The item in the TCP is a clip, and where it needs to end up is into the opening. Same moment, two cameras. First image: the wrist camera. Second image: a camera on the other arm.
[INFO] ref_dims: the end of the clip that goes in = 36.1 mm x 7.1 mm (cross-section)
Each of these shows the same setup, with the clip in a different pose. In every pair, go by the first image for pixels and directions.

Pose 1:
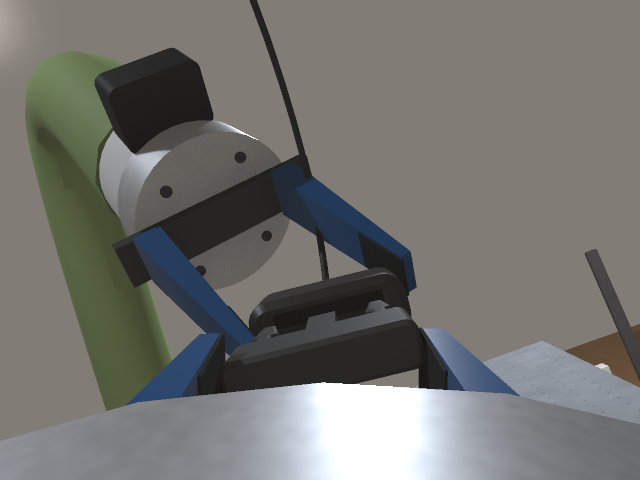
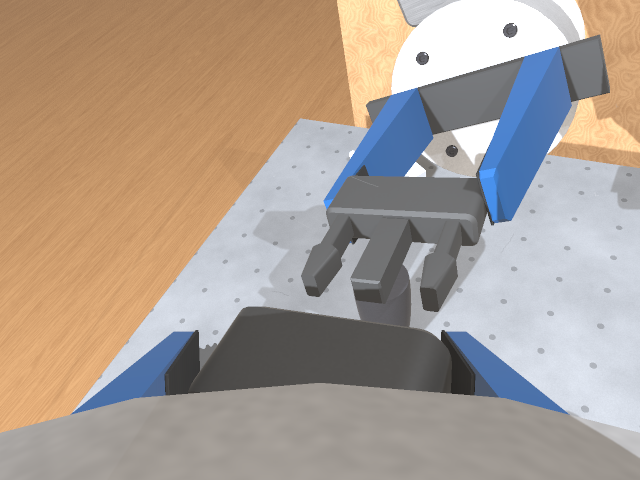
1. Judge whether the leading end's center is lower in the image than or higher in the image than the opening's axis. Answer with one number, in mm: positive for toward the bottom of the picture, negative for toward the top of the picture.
0.2
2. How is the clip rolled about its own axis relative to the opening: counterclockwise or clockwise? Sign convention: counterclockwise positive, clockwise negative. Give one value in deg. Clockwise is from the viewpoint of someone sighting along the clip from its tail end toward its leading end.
0
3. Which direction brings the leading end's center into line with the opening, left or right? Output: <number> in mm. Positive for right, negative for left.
0.2
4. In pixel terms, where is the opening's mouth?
(326, 317)
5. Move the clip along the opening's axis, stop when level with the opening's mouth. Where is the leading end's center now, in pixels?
(325, 317)

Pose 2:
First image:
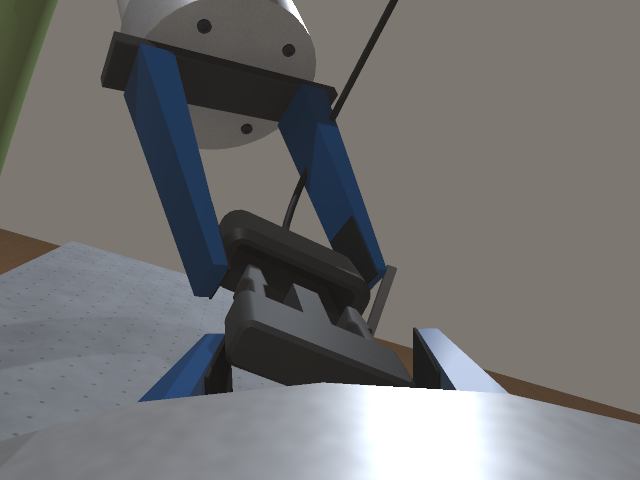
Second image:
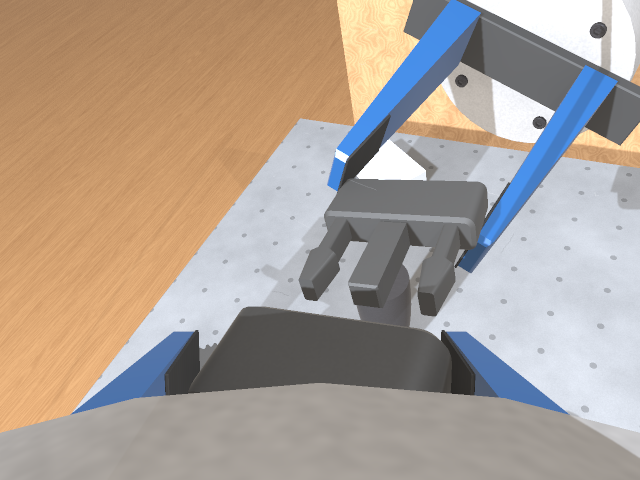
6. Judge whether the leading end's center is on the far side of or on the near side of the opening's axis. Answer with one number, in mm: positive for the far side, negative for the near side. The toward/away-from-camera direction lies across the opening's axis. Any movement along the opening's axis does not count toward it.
0.4
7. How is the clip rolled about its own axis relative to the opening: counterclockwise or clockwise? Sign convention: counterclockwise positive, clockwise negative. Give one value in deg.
0
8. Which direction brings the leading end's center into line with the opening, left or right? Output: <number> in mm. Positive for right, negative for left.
0.4
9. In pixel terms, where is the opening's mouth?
(293, 281)
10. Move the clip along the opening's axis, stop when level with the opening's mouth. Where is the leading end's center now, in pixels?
(293, 282)

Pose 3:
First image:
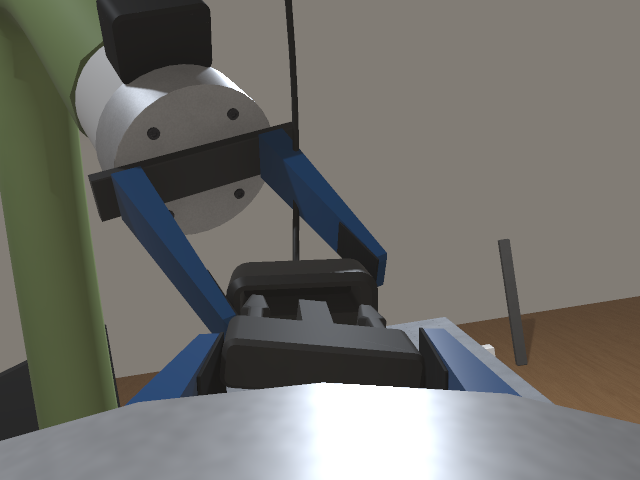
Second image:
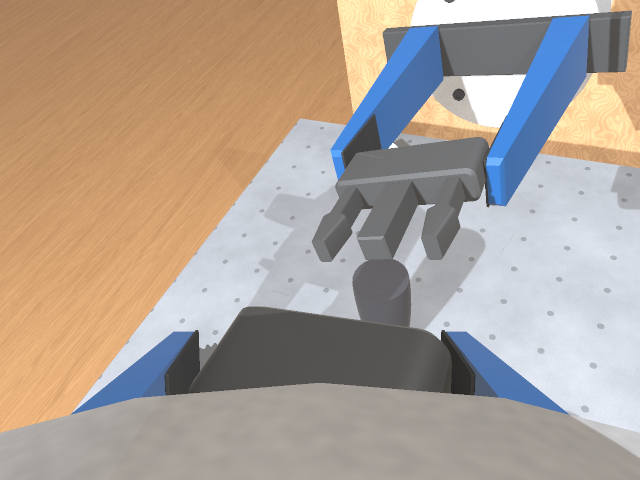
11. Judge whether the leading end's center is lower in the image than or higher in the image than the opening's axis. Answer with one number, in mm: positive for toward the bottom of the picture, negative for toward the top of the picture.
-3.3
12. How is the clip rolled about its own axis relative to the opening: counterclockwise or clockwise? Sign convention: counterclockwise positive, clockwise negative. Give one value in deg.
-8
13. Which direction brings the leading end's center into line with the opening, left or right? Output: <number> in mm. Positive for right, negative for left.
-1.1
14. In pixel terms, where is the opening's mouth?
(301, 301)
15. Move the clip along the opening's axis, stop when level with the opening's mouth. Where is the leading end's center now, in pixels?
(305, 290)

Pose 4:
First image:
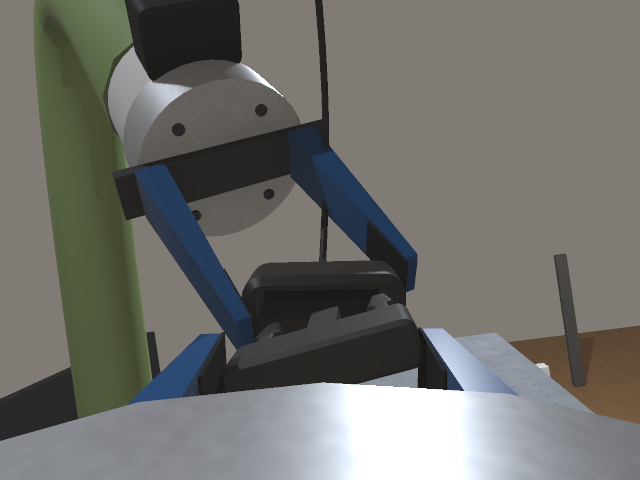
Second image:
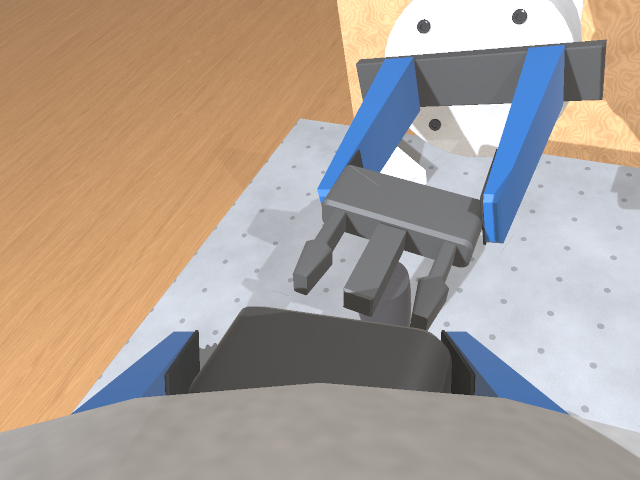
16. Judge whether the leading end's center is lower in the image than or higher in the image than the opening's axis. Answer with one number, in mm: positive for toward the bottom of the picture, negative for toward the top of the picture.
1.9
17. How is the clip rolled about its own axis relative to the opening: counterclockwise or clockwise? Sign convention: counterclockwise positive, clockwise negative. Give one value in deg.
15
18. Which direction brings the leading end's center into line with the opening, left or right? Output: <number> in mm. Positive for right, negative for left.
-1.8
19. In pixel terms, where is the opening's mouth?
(321, 304)
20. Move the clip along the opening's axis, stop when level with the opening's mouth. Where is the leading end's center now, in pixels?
(328, 310)

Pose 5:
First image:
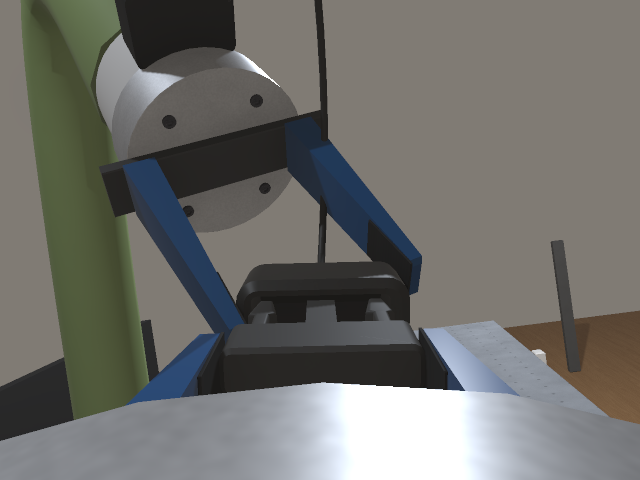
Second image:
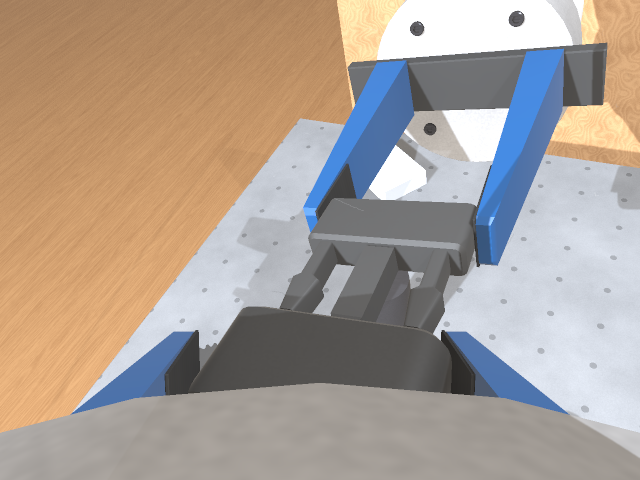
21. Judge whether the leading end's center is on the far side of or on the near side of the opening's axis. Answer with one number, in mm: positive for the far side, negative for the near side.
0.0
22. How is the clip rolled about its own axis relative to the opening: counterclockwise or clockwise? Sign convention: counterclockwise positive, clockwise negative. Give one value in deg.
0
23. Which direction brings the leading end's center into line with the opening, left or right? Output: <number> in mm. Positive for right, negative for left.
0.0
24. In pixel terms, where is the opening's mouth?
(321, 310)
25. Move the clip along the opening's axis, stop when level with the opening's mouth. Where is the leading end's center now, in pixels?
(321, 310)

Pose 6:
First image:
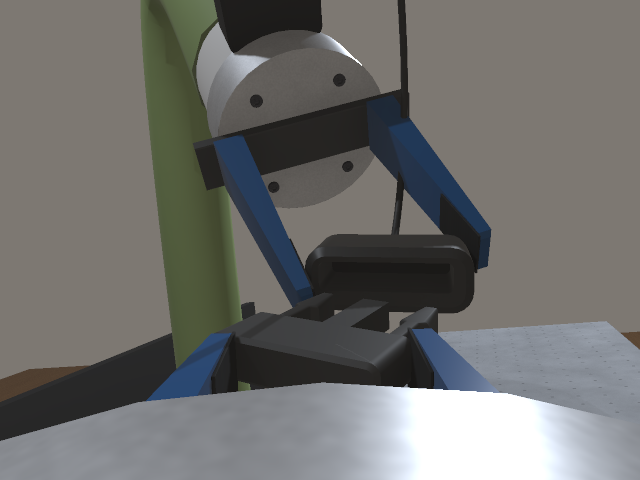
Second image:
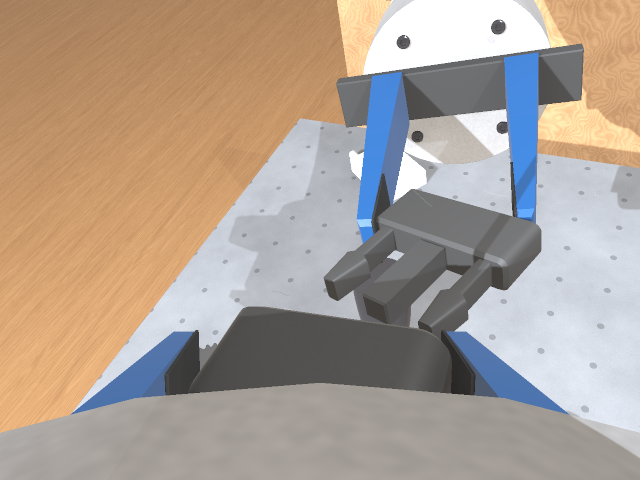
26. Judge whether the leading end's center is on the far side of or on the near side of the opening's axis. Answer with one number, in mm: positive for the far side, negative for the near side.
6.2
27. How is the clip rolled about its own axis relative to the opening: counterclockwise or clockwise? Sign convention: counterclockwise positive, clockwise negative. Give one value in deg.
0
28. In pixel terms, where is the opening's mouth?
(384, 277)
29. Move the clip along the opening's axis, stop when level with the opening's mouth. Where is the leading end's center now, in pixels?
(381, 298)
